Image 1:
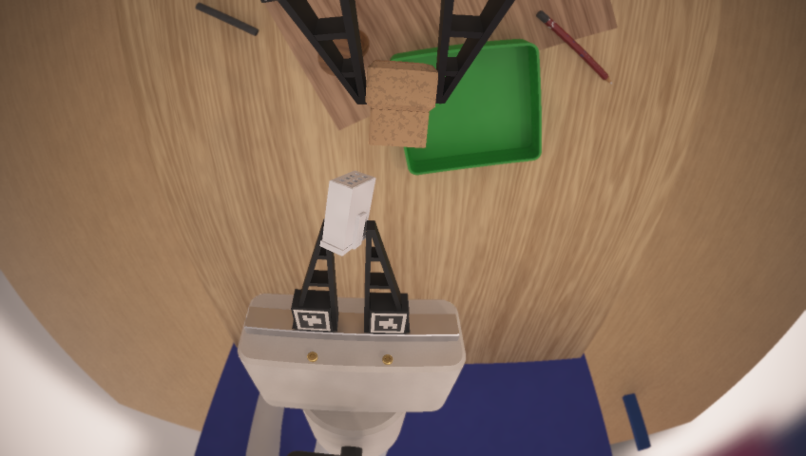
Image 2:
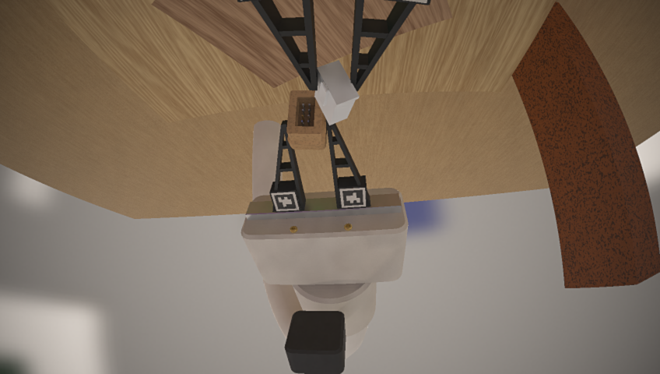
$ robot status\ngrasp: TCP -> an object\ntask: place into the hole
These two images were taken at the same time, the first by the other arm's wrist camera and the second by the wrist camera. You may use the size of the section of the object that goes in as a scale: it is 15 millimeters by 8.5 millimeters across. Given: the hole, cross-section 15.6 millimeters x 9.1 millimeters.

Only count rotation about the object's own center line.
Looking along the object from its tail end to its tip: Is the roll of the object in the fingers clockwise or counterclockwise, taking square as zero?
Counterclockwise
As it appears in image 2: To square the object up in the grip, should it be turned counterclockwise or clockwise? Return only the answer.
Clockwise
